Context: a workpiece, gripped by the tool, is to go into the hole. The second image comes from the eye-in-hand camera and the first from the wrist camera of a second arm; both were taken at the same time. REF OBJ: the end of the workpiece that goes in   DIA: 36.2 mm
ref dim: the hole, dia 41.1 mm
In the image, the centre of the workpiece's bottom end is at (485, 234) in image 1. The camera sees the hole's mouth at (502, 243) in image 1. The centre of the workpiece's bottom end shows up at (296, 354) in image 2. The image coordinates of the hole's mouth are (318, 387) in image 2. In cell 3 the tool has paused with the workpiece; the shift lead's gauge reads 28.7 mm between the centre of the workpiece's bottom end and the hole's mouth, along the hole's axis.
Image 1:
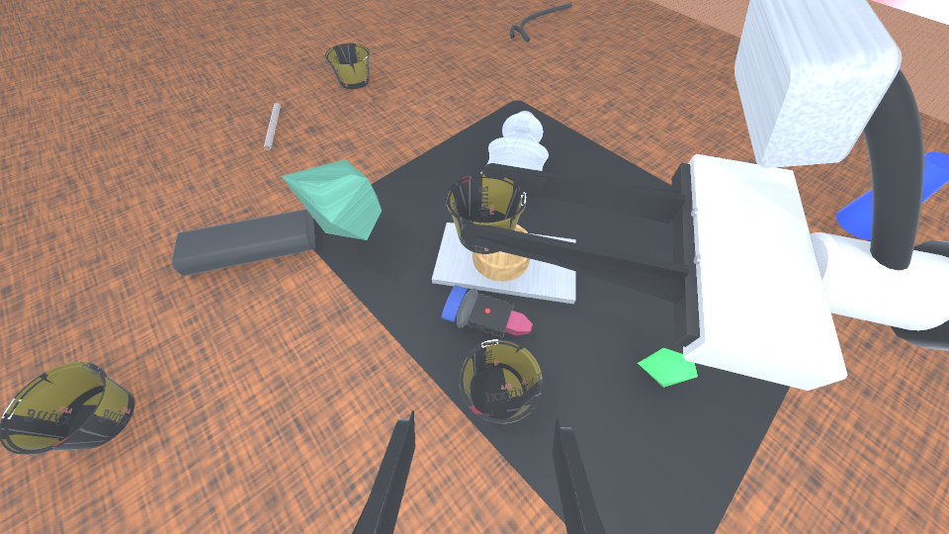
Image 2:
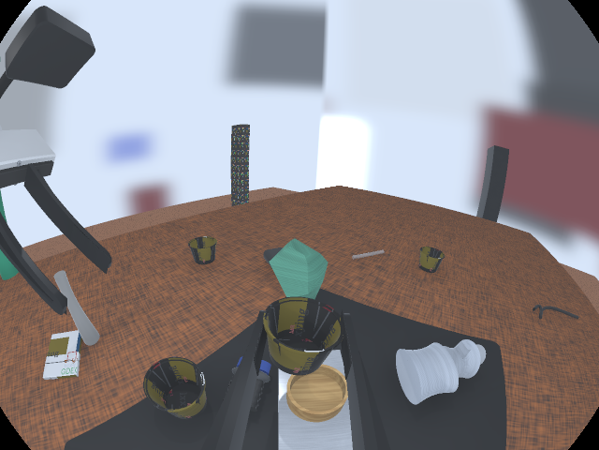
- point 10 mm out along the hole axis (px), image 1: (503, 235)
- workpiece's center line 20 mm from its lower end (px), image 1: (485, 211)
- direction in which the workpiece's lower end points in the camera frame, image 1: [0.01, 0.66, 0.75]
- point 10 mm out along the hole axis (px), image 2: (319, 381)
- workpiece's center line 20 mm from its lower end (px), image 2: (301, 334)
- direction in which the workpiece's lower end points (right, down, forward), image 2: [-0.17, 0.94, 0.28]
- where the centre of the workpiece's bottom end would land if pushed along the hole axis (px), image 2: (294, 375)
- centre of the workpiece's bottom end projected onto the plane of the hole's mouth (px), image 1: (483, 258)
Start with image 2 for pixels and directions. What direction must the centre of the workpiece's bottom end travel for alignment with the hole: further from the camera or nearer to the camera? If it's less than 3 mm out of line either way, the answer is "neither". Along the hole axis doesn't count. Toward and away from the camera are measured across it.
nearer
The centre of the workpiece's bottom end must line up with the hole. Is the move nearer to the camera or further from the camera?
nearer
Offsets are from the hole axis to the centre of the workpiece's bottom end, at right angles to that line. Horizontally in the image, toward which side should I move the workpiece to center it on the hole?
The right.
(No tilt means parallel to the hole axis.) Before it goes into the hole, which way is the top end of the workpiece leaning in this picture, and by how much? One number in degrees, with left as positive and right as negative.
-6.3°
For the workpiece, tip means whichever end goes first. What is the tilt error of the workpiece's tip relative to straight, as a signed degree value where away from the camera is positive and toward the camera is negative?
-4.1°
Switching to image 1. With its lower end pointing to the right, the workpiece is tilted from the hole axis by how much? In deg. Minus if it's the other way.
+2.4
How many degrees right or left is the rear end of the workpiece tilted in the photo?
2.4° left.
